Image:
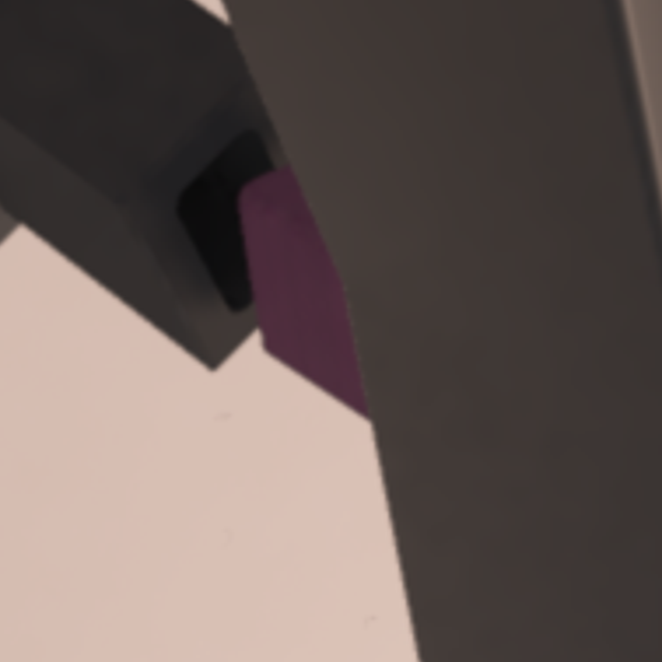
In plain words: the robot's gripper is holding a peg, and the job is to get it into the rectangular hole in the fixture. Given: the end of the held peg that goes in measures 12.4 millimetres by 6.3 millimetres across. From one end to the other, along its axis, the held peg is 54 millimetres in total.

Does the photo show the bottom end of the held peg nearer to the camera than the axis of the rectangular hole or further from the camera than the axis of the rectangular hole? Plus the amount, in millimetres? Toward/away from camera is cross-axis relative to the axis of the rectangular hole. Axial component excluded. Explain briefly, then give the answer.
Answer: Tip at [285, 253], rectangular hole at [243, 224]
Gap along the axis ≈ 3.4 mm
Pushed straight in, it lands at [246, 224]
Its miss has a component of 2.7 px further from the camera
Scale that way ≈ 9.43 px/mm
Offset = 2.7 / 9.43 = 0.3 mm
Answer: further, 0.3 mm
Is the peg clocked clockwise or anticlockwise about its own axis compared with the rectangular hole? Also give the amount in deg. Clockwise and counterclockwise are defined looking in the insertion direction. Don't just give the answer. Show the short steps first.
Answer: Across its tip, its midline runs from [252, 269] to [316, 236]
Matched to the rectangular hole, that would run from [256, 281] to [313, 225]
So it's rolled about 21° clockwise
Answer: clockwise, 21°
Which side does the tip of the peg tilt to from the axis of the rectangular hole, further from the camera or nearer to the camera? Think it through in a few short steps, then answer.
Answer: Tip at [285, 253]
10 mm back along its center line: [391, 319]
If it were straight, that would be at [399, 338]
The difference has a component of 15.2 px nearer to the camera
At about 8.43 px/mm, that's 15.2 / 8.43 = 1.8 mm
Its tail end leans asin(1.8 / 10) = 10° that way, so its tip points further from the camera
Answer: further
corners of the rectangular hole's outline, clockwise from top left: [169, 201], [253, 119], [310, 245], [234, 321]
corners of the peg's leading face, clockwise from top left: [239, 189], [306, 157], [326, 311], [264, 345]
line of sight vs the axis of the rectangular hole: 56°
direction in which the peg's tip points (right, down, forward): [-0.72, -0.51, 0.47]
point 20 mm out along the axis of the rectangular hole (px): [475, 396]
